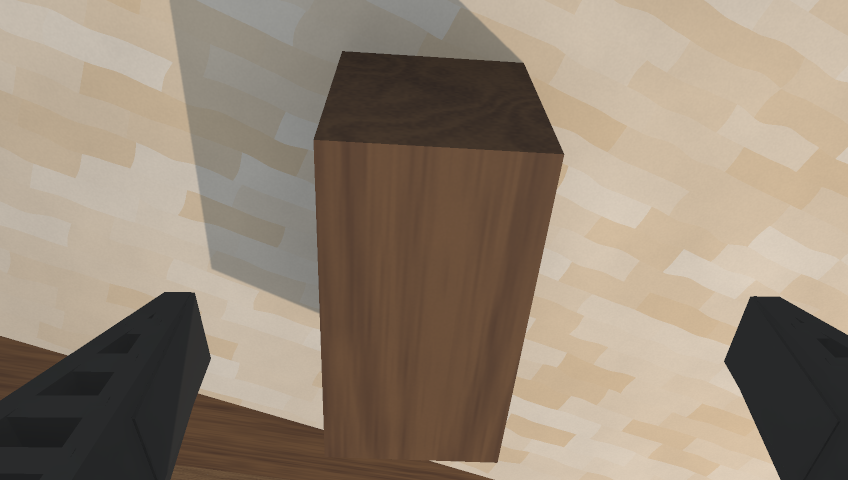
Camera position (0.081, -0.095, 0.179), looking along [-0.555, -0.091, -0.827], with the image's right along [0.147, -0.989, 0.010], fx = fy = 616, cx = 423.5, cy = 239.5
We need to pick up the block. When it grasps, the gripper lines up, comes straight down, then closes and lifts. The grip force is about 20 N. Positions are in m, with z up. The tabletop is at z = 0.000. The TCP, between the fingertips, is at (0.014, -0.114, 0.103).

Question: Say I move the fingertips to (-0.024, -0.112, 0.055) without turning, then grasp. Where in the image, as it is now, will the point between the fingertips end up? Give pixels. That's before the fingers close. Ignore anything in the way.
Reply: (426, 309)

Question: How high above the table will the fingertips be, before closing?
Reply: 0.055 m

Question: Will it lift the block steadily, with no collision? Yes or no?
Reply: Yes
